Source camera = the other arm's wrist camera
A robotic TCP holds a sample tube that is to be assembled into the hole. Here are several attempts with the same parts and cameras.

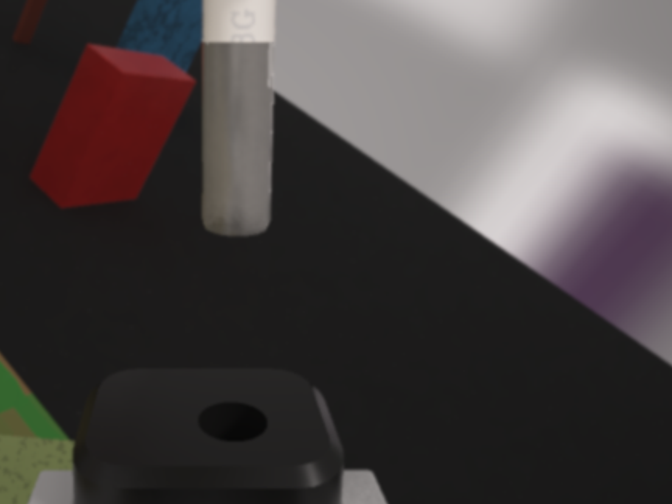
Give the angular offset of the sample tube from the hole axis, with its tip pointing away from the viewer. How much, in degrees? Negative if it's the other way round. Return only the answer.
0
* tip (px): [235, 226]
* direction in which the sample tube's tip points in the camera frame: [0.00, 0.98, 0.21]

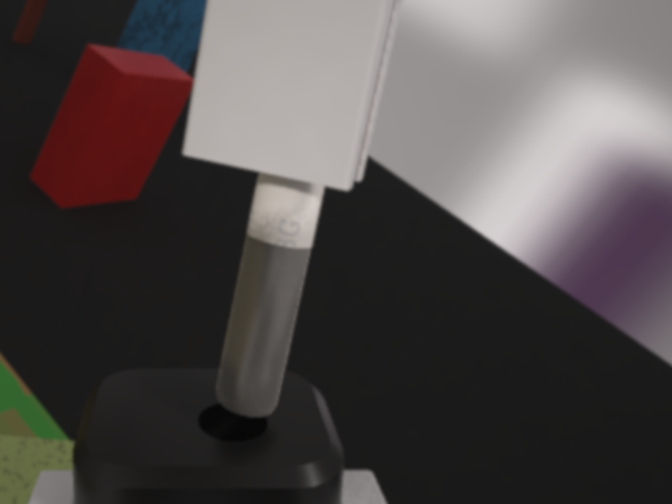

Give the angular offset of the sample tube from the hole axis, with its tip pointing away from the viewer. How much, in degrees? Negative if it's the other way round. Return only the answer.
-6
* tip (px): [244, 402]
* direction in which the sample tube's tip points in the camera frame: [-0.18, 0.98, 0.12]

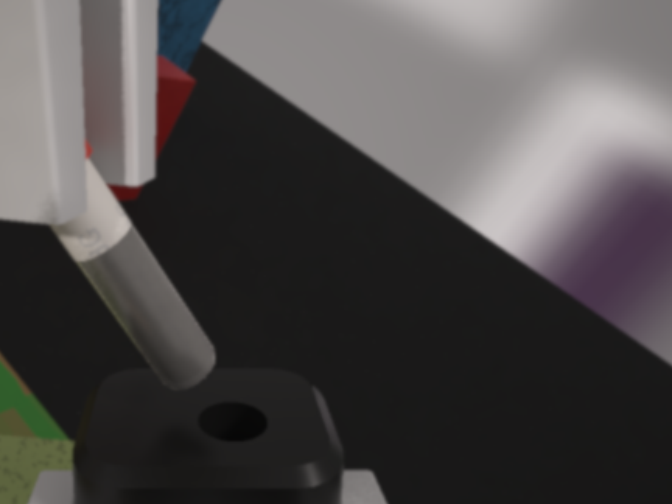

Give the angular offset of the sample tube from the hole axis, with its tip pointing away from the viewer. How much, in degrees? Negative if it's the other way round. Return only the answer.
+10
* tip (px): [191, 369]
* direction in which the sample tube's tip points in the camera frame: [0.50, 0.81, 0.31]

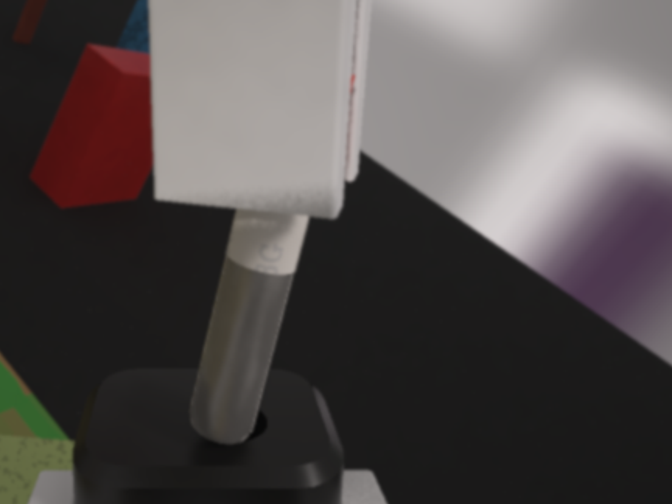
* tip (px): [219, 425]
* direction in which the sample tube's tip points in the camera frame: [-0.21, 0.96, 0.21]

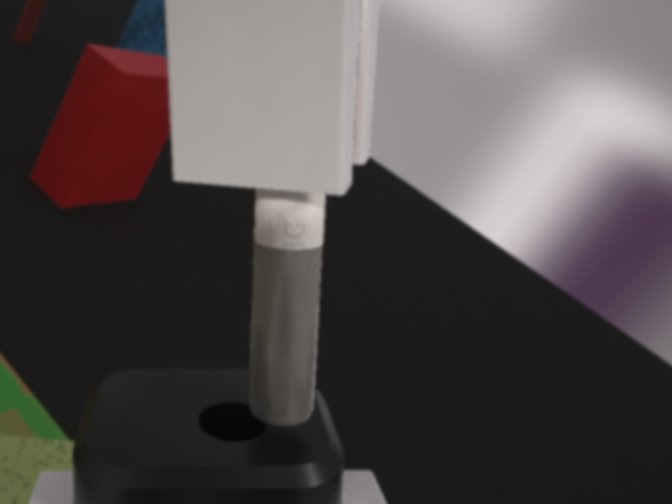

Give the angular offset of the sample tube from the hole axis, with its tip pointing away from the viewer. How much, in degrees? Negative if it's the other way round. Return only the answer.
-4
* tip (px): [280, 410]
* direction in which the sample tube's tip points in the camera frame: [-0.02, 0.99, 0.15]

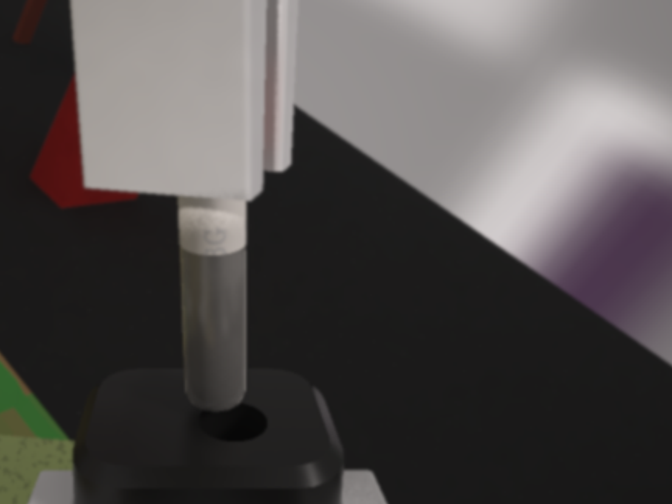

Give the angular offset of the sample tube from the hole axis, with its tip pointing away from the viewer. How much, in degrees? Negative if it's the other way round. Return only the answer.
+5
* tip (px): [215, 394]
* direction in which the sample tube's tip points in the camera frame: [0.03, 0.96, 0.29]

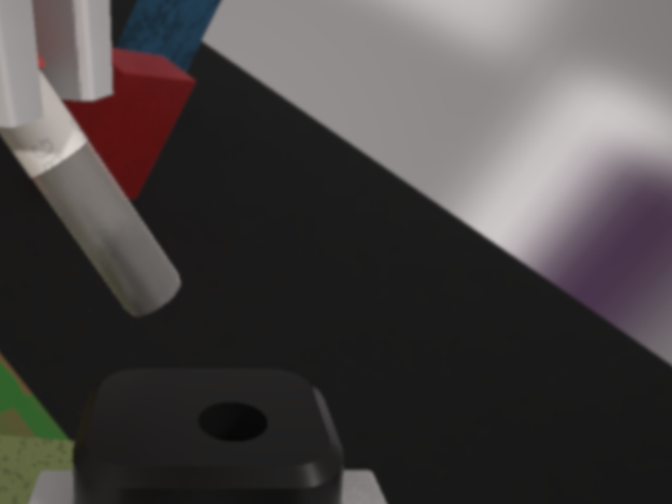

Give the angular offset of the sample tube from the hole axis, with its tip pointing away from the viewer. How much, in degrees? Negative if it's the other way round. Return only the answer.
+4
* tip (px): [156, 297]
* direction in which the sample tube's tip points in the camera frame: [0.53, 0.82, 0.24]

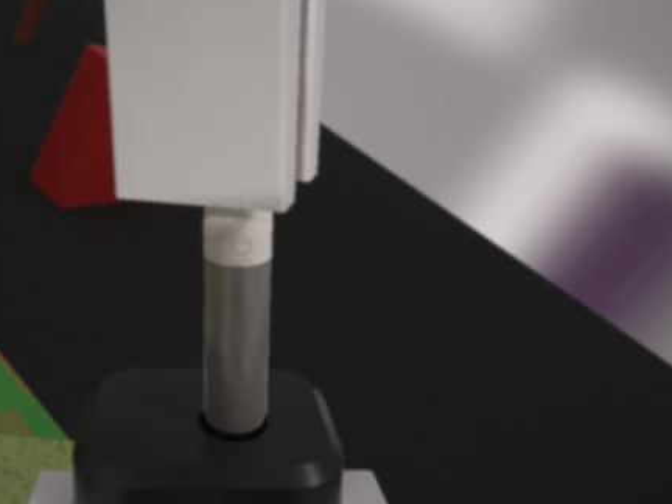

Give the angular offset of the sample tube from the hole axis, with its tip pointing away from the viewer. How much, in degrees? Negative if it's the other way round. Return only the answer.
0
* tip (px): [234, 416]
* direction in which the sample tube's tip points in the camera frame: [0.00, 0.98, 0.21]
